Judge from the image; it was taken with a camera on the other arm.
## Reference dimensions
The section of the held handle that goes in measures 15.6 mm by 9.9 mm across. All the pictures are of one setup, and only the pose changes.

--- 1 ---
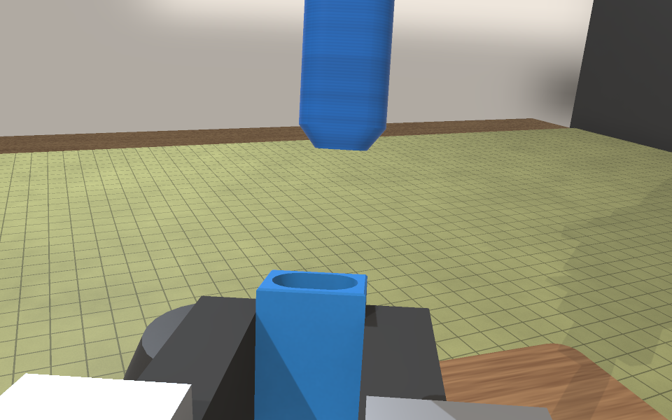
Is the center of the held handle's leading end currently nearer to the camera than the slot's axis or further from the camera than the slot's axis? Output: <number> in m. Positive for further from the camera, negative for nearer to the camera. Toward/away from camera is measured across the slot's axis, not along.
-0.009
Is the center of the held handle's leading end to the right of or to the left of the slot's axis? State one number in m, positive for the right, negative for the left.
0.004
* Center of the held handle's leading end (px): (340, 149)
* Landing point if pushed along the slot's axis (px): (335, 294)

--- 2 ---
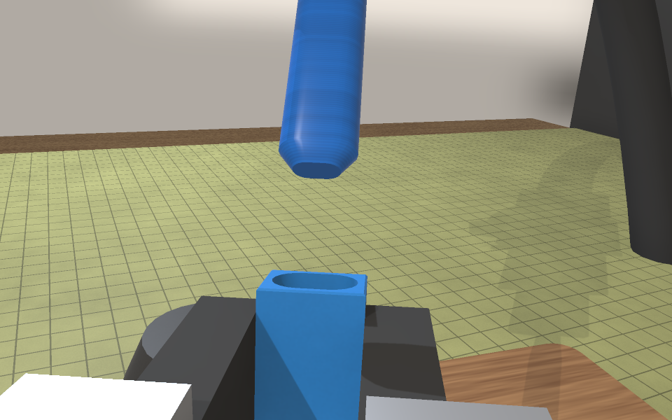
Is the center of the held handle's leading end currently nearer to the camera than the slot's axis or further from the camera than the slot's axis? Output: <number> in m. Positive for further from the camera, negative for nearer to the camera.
-0.002
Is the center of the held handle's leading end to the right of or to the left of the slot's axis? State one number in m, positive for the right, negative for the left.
0.000
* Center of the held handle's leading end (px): (316, 170)
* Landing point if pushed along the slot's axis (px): (313, 283)

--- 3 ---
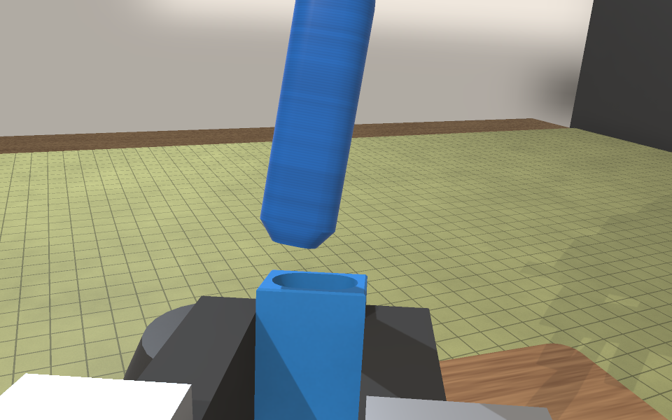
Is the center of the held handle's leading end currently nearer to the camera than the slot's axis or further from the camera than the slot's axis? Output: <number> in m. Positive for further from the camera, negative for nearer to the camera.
0.003
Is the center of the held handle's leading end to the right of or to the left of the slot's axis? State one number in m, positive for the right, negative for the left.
-0.004
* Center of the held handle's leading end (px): (294, 243)
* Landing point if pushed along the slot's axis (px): (293, 276)

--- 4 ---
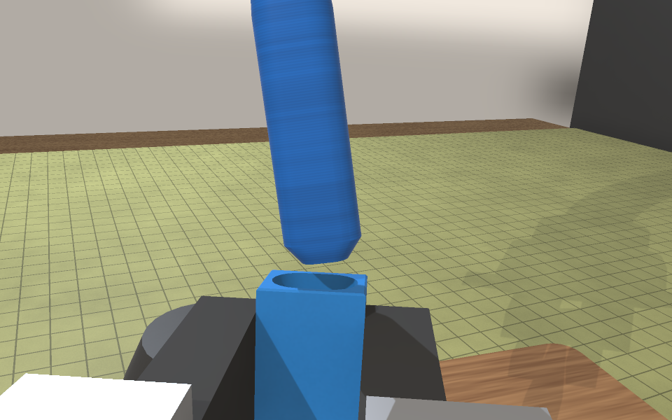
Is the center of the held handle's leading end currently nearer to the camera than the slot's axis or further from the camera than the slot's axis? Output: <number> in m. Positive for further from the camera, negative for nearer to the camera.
0.000
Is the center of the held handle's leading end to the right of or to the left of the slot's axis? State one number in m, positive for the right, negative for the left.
0.002
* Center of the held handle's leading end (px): (325, 259)
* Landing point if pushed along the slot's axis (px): (324, 281)

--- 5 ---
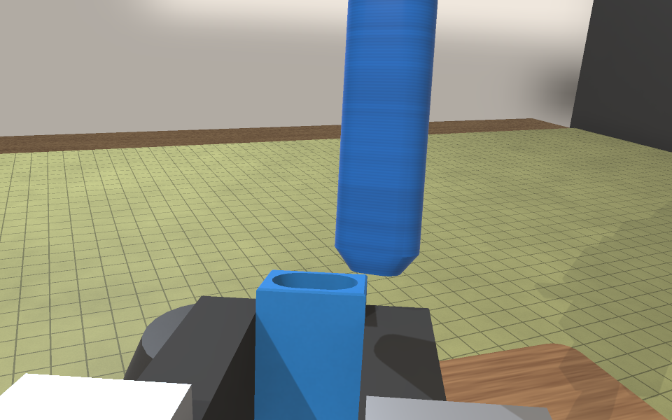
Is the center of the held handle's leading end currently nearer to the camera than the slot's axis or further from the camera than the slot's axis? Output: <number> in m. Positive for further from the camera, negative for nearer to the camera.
-0.010
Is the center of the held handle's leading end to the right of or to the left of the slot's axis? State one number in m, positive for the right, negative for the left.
0.011
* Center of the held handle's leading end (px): (375, 271)
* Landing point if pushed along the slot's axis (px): (374, 297)

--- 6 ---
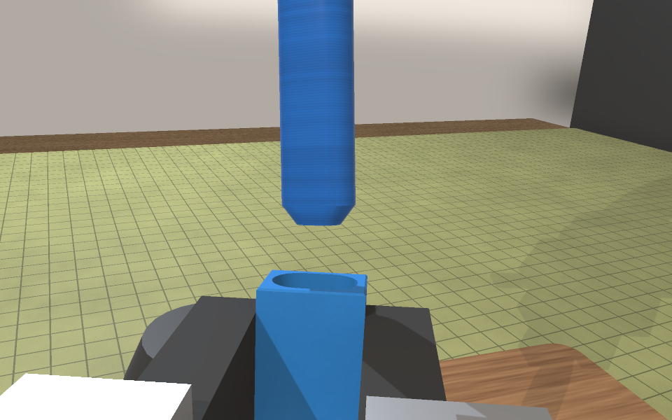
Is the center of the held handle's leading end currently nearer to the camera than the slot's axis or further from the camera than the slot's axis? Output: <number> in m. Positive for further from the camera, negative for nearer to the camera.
0.004
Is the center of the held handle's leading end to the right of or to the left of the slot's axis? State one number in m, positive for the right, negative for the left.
0.000
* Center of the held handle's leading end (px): (318, 224)
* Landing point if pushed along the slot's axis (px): (317, 276)

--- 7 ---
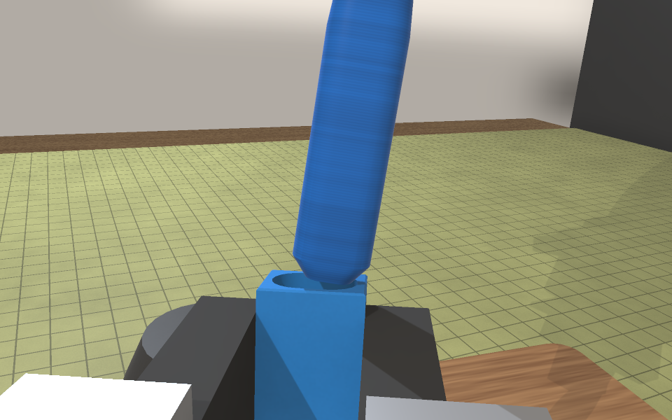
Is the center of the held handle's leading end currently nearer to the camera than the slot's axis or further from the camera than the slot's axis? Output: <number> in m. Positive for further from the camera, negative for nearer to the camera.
-0.001
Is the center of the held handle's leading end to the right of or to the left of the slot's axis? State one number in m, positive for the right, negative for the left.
0.003
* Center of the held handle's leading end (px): (328, 278)
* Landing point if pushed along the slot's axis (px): (328, 282)

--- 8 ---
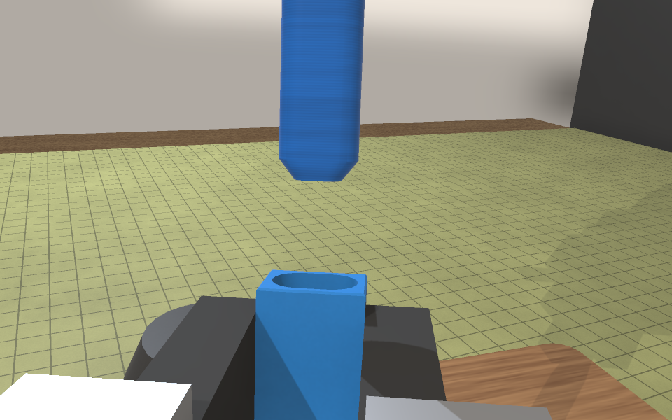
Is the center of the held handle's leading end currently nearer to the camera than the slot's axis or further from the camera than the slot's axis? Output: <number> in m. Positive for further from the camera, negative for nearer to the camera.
0.000
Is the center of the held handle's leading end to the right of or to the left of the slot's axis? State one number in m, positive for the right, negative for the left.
0.000
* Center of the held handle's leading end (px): (318, 179)
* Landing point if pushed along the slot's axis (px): (315, 280)
